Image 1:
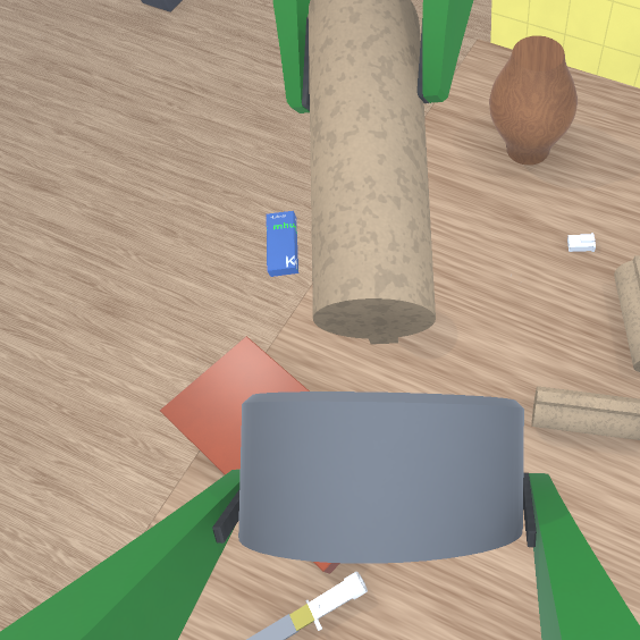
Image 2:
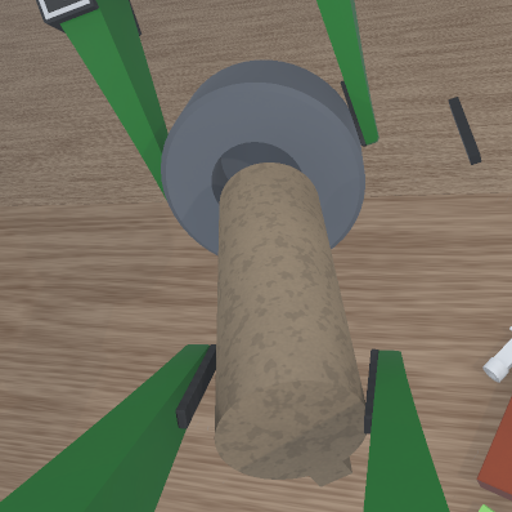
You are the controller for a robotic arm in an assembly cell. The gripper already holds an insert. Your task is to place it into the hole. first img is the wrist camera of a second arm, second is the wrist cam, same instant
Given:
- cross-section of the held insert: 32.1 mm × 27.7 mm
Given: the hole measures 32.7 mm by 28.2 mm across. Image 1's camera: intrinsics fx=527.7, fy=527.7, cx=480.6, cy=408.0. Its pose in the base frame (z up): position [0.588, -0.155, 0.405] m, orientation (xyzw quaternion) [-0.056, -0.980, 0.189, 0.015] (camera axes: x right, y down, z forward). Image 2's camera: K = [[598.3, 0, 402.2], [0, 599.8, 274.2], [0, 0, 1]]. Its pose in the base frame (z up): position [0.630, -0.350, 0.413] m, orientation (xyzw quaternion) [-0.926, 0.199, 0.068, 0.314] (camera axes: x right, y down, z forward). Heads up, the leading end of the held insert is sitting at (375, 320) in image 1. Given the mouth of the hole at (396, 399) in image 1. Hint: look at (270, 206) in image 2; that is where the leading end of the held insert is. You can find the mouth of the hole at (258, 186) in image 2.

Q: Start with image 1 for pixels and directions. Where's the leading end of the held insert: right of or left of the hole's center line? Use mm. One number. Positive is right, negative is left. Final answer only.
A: -5.1
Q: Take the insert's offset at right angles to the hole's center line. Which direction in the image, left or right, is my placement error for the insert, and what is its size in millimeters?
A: Left, 5.1 mm
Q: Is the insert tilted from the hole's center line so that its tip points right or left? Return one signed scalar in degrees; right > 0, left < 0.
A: 3.1
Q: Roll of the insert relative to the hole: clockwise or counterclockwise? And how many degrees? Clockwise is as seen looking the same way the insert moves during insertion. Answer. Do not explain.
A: 4.0° counterclockwise
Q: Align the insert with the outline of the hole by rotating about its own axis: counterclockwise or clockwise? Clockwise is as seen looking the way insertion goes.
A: clockwise
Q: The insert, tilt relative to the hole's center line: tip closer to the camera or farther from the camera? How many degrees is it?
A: 8.5° closer
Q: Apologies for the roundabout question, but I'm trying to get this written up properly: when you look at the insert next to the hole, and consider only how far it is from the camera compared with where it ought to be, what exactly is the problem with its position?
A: It's too far from the camera
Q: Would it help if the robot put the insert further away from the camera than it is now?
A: No
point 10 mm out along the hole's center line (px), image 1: (397, 356)
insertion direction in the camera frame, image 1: [-0.01, 1.00, -0.03]
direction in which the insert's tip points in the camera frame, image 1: [0.07, 0.98, -0.16]
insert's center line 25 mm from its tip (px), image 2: (276, 258)
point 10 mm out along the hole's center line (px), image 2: (255, 200)
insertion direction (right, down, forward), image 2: [-0.11, -0.53, 0.84]
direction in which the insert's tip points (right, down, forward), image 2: [-0.22, -0.61, 0.76]
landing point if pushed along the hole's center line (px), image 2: (275, 181)
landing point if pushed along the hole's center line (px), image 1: (374, 399)
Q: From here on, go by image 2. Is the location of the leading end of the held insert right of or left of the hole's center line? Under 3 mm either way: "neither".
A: right
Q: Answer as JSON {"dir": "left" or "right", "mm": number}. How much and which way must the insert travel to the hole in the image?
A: {"dir": "left", "mm": 4.4}
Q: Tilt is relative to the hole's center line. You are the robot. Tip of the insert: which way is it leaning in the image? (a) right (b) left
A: b
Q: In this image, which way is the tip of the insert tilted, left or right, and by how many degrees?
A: Left, 8.2 degrees
